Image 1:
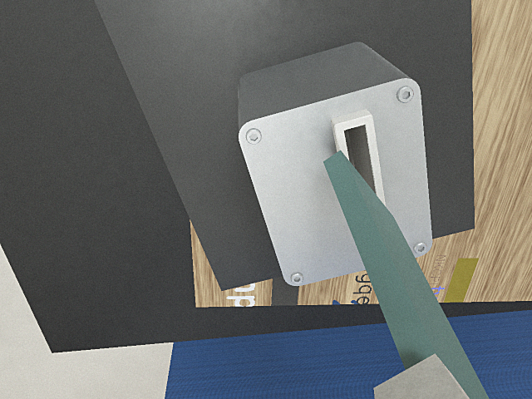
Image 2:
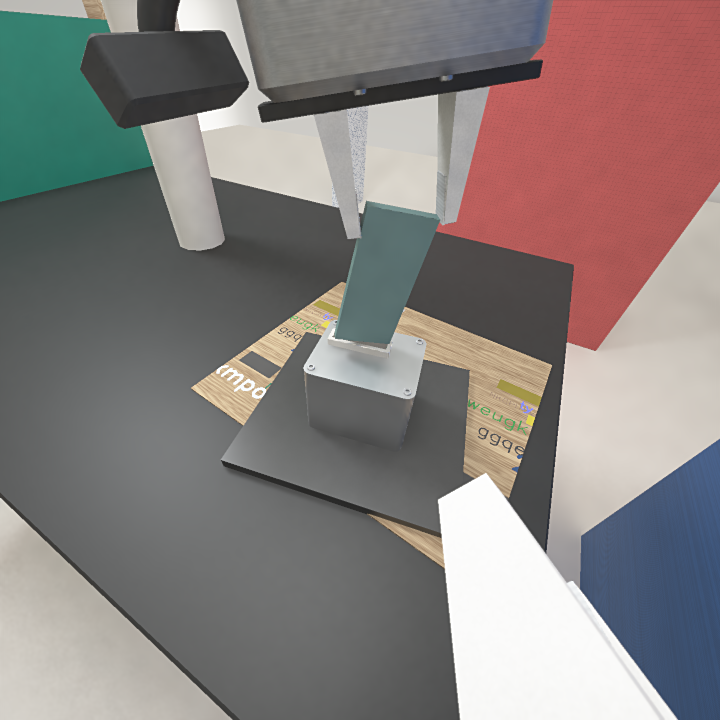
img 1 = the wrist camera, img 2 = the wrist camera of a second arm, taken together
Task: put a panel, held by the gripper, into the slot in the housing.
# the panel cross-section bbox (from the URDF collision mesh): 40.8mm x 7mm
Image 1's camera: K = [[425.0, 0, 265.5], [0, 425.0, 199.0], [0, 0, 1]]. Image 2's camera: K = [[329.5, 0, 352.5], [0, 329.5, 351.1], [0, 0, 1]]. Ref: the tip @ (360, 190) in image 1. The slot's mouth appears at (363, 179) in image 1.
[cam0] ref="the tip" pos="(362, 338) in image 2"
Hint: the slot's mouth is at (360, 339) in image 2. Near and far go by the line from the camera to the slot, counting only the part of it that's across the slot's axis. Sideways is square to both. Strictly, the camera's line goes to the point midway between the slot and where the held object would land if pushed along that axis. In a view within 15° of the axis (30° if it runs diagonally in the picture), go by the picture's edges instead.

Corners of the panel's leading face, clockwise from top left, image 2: (334, 332), (387, 337), (389, 344), (334, 339)
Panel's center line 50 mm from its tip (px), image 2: (380, 280)
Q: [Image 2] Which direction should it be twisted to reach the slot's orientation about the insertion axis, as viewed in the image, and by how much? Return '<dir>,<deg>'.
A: clockwise,23
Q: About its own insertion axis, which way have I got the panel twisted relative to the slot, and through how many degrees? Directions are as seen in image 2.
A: Counterclockwise, through 23 degrees.
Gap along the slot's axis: 3.8 mm
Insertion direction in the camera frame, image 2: [-0.04, 0.74, 0.68]
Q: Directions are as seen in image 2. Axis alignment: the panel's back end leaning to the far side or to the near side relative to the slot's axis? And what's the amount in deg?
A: Near side, 1 degree
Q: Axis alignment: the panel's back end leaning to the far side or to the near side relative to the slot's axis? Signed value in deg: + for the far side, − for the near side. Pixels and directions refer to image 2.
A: -1
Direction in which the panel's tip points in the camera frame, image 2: [-0.22, 0.70, 0.69]
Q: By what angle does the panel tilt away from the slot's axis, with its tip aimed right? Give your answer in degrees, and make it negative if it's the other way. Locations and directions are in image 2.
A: -10
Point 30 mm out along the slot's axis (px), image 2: (362, 306)
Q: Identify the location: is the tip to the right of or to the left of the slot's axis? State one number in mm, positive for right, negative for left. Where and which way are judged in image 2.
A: 1.4
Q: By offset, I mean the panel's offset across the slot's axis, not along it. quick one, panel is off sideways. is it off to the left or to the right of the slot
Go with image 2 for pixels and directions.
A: to the right
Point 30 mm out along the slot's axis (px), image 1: (388, 225)
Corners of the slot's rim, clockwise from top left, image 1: (343, 130), (365, 124), (380, 222), (361, 226)
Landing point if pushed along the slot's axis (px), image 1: (358, 185)
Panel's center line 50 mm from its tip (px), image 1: (415, 306)
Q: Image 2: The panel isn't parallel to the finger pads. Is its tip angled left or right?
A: Left
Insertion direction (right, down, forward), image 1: [-0.06, -0.51, 0.86]
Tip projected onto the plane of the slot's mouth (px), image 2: (361, 342)
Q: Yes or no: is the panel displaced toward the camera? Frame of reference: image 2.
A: Yes
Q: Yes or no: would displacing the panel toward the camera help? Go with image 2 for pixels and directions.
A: No
